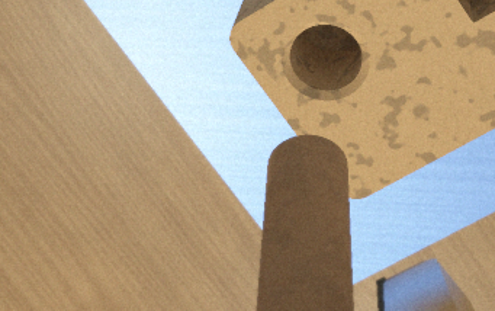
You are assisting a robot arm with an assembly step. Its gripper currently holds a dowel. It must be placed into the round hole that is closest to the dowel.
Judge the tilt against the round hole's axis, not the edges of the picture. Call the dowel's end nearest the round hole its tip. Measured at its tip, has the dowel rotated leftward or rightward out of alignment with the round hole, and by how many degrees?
Leftward, 5°
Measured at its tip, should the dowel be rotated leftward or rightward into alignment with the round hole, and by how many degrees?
Rightward, 5°
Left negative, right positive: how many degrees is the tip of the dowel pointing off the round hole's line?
-5°
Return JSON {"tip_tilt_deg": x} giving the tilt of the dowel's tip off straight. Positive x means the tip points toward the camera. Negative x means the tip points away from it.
{"tip_tilt_deg": 7}
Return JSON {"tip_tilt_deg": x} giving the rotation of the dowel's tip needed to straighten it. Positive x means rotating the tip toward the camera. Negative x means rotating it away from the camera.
{"tip_tilt_deg": -7}
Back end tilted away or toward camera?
away
